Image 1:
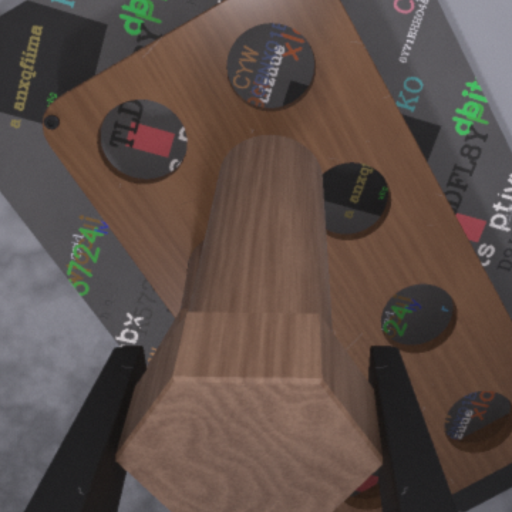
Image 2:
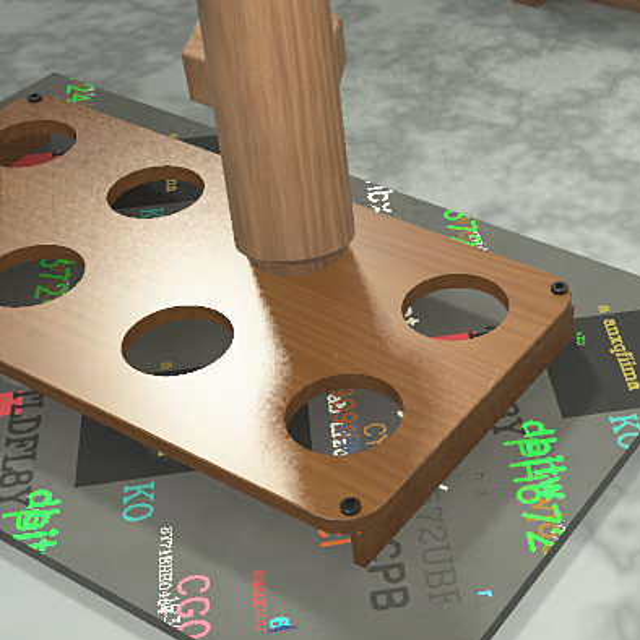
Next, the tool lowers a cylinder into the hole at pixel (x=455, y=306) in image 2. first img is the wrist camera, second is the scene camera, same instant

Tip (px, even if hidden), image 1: (271, 176)
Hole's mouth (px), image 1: (142, 142)
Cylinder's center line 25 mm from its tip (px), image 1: (266, 233)
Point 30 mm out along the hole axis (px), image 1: (124, 174)
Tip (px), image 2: (296, 245)
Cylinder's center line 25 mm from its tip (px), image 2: (282, 142)
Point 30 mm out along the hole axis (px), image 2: (449, 211)
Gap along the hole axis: 33.8 mm
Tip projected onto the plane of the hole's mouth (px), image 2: (313, 354)
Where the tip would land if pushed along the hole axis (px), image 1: (266, 140)

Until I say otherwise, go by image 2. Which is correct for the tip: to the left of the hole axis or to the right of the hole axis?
Left

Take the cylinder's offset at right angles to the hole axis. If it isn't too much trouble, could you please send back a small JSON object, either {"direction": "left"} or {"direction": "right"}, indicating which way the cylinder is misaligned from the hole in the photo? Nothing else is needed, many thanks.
{"direction": "left"}

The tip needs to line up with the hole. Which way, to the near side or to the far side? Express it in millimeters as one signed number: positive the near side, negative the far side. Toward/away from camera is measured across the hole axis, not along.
-13.7

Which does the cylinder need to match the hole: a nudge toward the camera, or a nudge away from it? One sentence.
It needs a nudge away from the camera.

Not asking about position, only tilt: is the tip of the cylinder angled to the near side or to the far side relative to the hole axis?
Near side

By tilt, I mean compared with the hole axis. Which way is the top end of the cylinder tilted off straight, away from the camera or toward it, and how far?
Away from the camera, 13.2 degrees

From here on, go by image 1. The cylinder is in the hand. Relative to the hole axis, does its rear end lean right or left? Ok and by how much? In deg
Left, 1.9°

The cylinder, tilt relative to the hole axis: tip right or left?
Right
